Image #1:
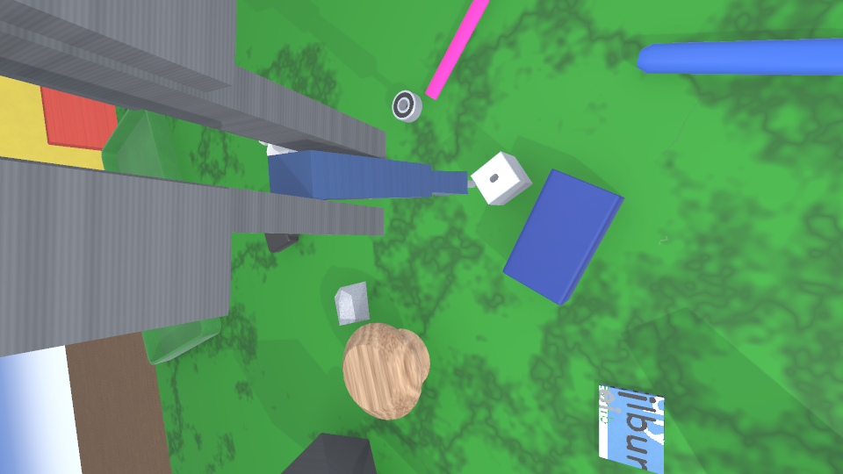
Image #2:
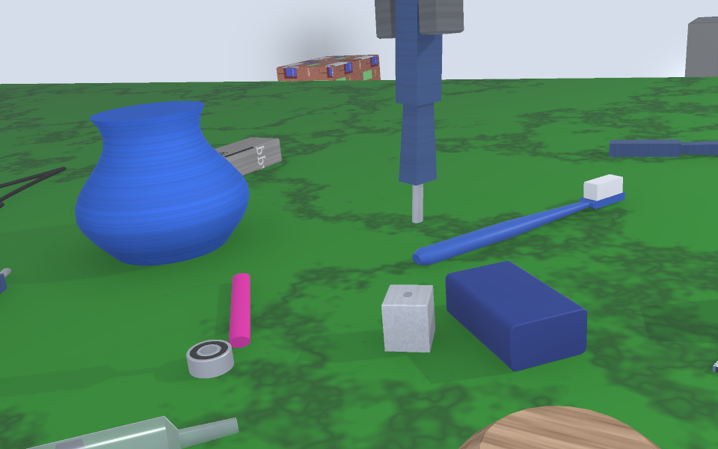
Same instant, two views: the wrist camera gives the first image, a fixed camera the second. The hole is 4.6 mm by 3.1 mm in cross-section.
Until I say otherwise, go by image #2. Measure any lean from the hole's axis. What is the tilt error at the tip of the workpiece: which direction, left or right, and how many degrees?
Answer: Left, 4°
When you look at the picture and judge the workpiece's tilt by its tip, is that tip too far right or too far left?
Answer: The tip is too far left.
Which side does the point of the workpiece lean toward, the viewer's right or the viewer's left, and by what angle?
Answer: The viewer's left, 4°
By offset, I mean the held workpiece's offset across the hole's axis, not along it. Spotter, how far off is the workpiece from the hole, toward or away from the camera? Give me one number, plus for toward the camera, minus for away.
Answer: +1.7 mm
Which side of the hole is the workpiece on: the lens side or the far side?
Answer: the lens side
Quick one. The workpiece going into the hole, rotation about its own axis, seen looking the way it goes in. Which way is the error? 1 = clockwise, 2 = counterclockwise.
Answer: 1
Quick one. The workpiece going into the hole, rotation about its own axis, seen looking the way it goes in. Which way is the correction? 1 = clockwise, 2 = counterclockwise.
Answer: 2
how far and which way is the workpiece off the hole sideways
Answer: 5.1 mm right
